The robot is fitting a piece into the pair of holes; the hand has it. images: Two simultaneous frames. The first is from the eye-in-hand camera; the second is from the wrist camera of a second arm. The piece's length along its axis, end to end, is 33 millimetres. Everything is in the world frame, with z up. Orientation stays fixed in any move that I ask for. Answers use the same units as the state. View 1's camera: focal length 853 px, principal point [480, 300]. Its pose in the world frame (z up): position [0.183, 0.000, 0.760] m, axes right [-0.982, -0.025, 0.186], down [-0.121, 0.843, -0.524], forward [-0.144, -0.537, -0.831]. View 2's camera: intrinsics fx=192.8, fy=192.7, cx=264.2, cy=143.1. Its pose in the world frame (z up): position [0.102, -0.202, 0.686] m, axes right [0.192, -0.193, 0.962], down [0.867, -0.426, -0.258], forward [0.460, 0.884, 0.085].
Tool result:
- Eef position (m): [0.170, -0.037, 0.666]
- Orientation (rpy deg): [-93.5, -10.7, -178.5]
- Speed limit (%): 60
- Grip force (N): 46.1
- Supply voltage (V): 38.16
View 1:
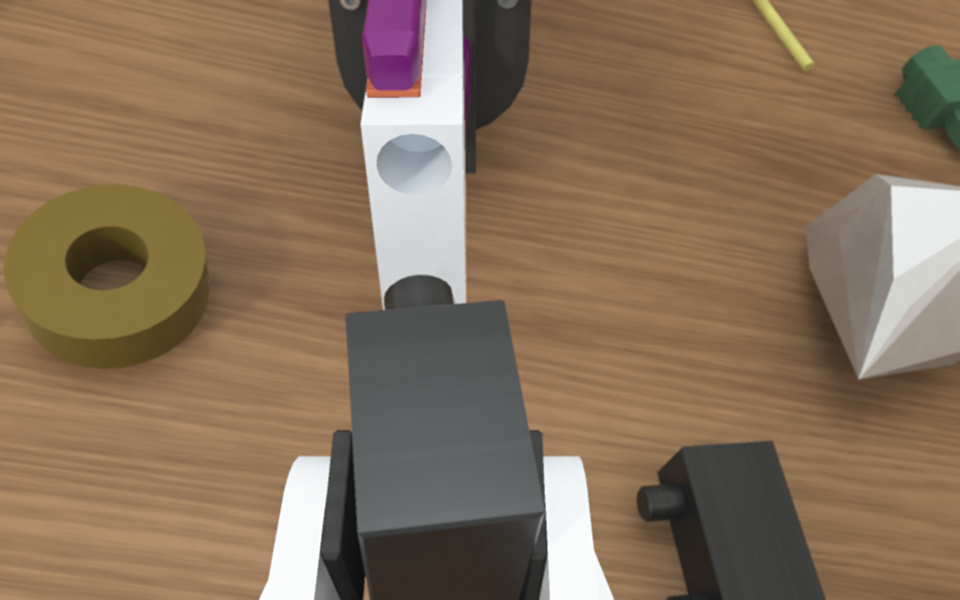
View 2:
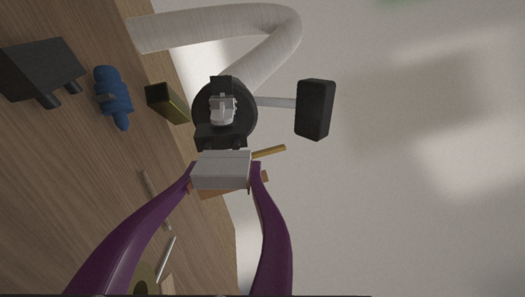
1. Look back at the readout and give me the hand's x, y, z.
[0.170, -0.037, 0.666]

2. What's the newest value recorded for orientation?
[-93.5, -10.7, -178.5]

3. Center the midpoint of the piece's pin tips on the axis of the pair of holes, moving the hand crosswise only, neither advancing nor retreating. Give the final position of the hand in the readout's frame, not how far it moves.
[0.171, -0.039, 0.674]

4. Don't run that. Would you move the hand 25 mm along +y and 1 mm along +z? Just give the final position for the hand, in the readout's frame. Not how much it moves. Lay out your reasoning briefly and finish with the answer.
Now at [0.170, -0.037, 0.666]
Move by [0.000, 0.025, 0.001]
x: 0.170 + 0.000 = 0.170
y: -0.037 + 0.025 = -0.012
z: 0.666 + 0.001 = 0.667
=> [0.170, -0.012, 0.667]
